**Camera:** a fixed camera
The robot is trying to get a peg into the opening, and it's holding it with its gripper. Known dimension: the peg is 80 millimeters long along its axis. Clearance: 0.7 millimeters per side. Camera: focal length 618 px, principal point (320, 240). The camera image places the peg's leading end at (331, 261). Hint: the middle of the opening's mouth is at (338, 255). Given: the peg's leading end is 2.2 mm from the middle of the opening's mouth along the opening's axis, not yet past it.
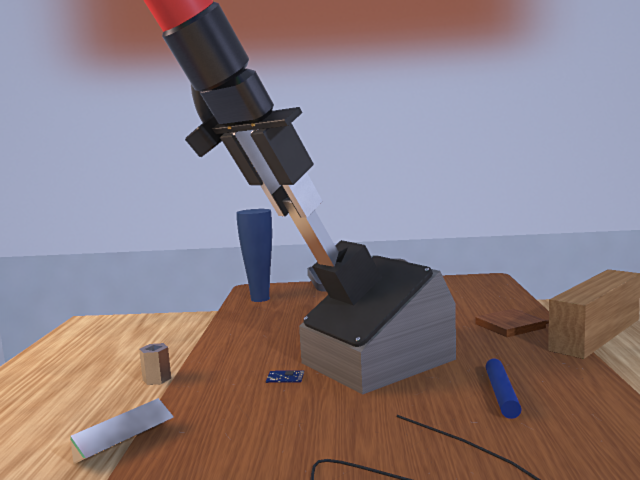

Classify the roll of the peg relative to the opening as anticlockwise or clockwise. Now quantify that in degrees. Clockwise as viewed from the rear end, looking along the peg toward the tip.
Anticlockwise, 6°

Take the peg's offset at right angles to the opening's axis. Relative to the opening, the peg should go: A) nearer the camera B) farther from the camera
B

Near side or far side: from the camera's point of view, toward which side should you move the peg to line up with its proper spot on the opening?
Far side

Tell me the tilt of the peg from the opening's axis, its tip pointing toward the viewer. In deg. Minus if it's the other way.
-3

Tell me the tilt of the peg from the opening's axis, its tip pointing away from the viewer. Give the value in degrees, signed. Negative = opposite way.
3
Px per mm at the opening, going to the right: 1.0
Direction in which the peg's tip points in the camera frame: [0.44, 0.76, 0.47]
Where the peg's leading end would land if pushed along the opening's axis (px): (332, 263)
